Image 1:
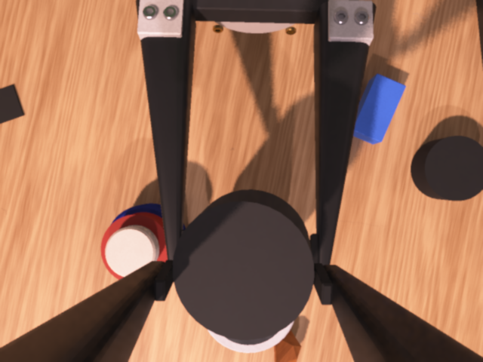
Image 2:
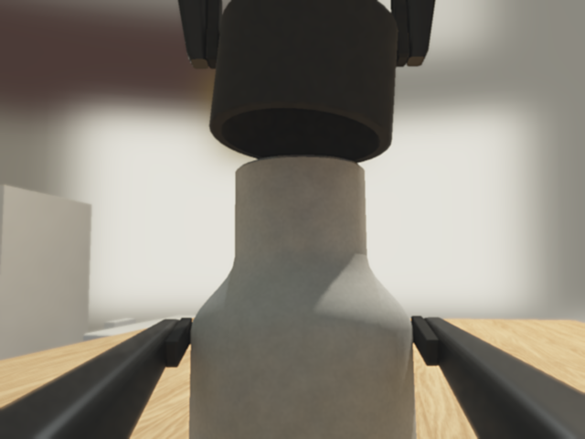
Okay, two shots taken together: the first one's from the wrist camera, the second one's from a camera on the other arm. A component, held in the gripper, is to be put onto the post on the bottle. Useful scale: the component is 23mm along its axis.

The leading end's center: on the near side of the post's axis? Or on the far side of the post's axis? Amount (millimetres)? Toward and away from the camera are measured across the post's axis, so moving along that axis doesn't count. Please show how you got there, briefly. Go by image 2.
Image 2: leading end at (300, 139), post at (299, 171)
Image 1: leading end at (250, 248), post at (248, 306)
Let g be the gap along the axis, d the offset away from image 2's camera, and s the offset to the right in image 2
s ≈ 0.1 mm
In image 2 it looks 6.1 mm out along the axis: 0.97 g - 0.23 d = 6.1
In image 1 it looks -16.5 mm out along the axis: 0.32 g + 0.95 d - 0.04 s = -16.5
Solving: g = 2.0 mm, d = -18.0 mm
Answer: 18.0 mm to the near side

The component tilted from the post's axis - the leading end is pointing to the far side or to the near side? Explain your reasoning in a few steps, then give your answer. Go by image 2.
Leading end at (300, 139)
20 mm back along its center line: (308, 45)
If it were straight, that would be at (299, 42)
The difference has a component of 2.5 px to the far side
At about 2.29 px/mm, that's 2.5 / 2.29 = 1.1 mm
Its back end leans asin(1.1 / 20) = 3° that way, so its leading end points to the near side
Answer: Near side

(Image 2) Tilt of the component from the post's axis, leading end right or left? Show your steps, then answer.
Leading end at (300, 139)
20 mm back along its center line: (308, 45)
If it were straight, that would be at (299, 42)
The difference has a component of 9.0 px right
At about 5.02 px/mm, that's 9.0 / 5.02 = 1.8 mm
Its back end leans asin(1.8 / 20) = 5° that way, so its leading end points left
Answer: Left
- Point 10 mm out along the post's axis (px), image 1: (248, 318)
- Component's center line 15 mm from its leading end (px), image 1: (245, 263)
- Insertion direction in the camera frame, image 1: [0.01, -0.06, 1.00]
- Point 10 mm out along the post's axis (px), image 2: (299, 128)
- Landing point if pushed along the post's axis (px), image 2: (300, 149)
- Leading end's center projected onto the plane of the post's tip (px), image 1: (250, 247)
